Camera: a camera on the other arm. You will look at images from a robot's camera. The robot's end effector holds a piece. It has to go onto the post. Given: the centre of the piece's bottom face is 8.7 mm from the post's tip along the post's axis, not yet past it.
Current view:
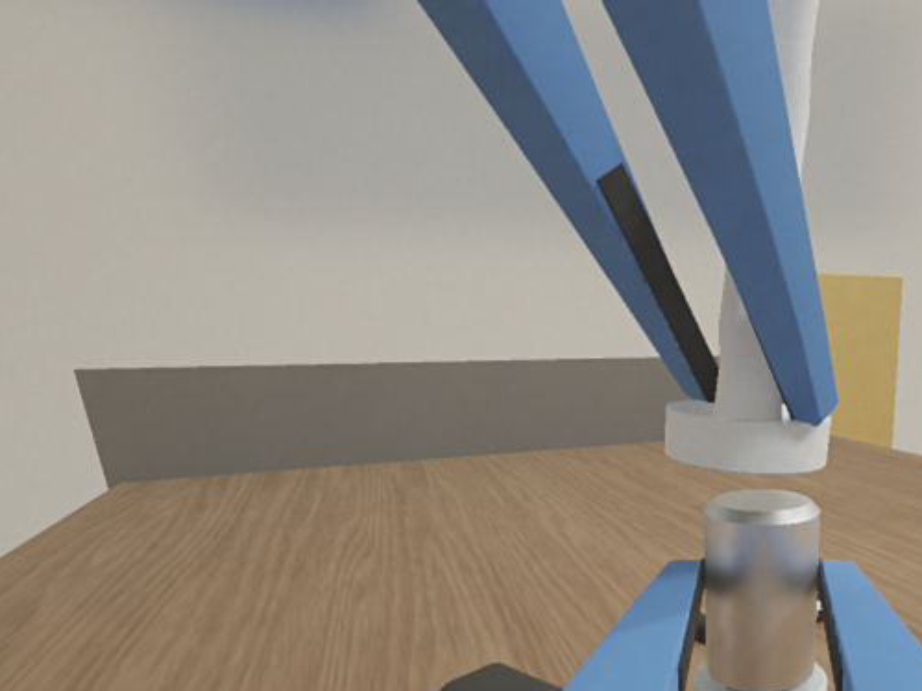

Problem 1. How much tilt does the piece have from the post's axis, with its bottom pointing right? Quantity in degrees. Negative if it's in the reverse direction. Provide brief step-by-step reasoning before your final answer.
Bottom at (745, 457)
50 mm back along its center line: (768, 149)
If it were straight, that would be at (745, 150)
The difference has a component of 22.1 px right
At about 6.19 px/mm, that's 22.1 / 6.19 = 3.6 mm
Its tail end leans asin(3.6 / 50) = 4° that way, so its bottom points left
So: -4

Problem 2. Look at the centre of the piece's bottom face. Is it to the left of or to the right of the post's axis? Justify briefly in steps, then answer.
Bottom at (745, 457), post at (761, 499)
Gap along the axis ≈ 8.7 mm
Pushed straight on, it lands at (745, 503)
Its miss has a component of 16.4 px left
Scale that way ≈ 5.27 px/mm
Offset = 16.4 / 5.27 = 3.1 mm
So: left

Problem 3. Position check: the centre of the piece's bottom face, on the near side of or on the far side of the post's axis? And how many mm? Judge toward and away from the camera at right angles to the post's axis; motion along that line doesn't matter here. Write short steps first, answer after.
Bottom at (745, 457), post at (761, 499)
Gap along the axis ≈ 8.7 mm
Pushed straight on, it lands at (745, 503)
Its miss has a component of 3.5 px to the near side
Scale that way ≈ 1.22 px/mm
Offset = 3.5 / 1.22 = 2.9 mm
So: 2.9 mm to the near side

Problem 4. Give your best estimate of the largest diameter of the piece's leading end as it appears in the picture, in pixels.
161

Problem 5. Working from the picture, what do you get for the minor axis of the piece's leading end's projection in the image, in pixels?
30
